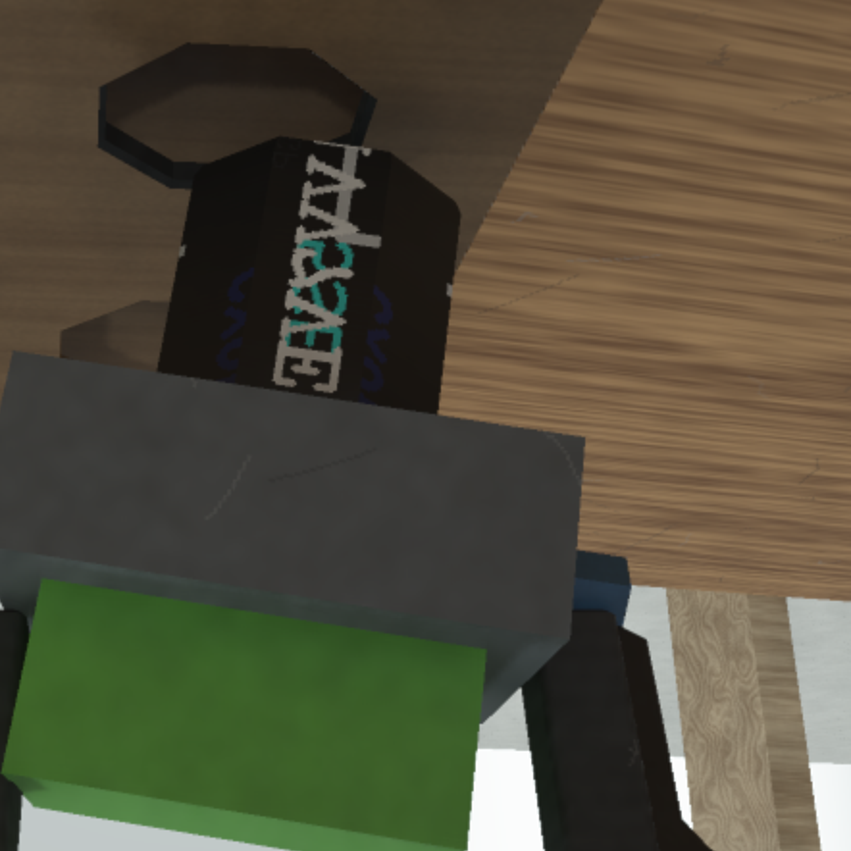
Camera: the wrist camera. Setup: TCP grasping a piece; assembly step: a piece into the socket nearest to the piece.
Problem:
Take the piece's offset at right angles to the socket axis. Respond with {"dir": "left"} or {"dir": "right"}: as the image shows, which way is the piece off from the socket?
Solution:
{"dir": "right"}

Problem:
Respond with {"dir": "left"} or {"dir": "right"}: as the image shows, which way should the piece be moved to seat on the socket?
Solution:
{"dir": "left"}

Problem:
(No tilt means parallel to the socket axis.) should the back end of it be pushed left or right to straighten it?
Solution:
right

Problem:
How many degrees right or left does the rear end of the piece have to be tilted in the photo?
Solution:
9° right.

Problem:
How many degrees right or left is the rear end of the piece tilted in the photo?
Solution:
9° left.
